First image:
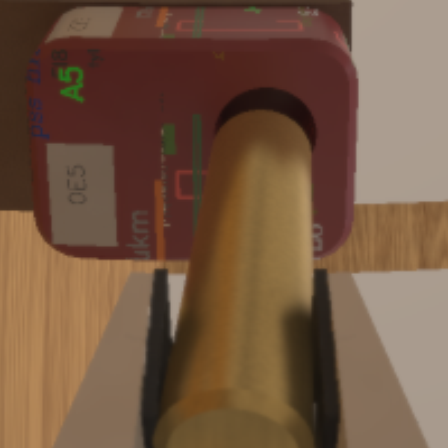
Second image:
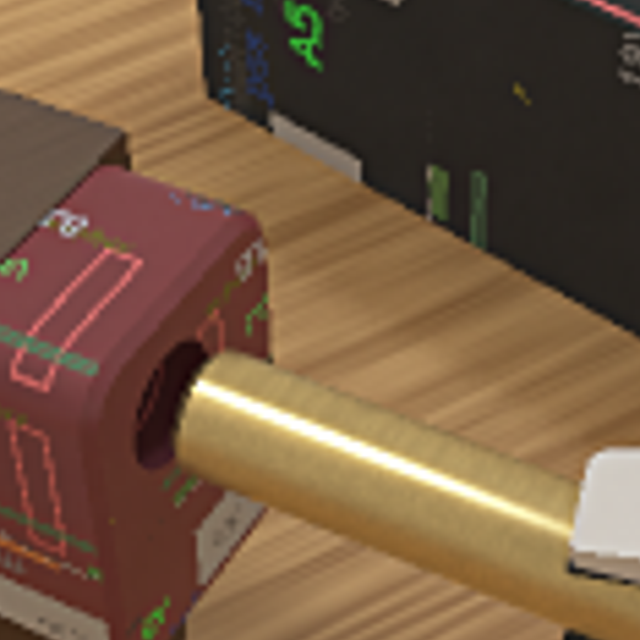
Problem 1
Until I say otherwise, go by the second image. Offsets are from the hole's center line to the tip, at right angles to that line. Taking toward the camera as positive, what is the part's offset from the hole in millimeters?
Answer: -2 mm
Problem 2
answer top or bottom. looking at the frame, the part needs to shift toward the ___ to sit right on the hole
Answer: bottom
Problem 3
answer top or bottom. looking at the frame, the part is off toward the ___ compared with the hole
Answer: top
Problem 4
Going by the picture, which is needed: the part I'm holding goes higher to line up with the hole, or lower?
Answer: lower
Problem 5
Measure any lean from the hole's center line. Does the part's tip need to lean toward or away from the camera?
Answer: It needs to lean away from the camera.
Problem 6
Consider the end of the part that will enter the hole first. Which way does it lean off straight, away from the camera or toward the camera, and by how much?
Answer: Toward the camera, 4.1°
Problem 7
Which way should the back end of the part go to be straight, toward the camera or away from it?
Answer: Toward the camera, by 4.1°.
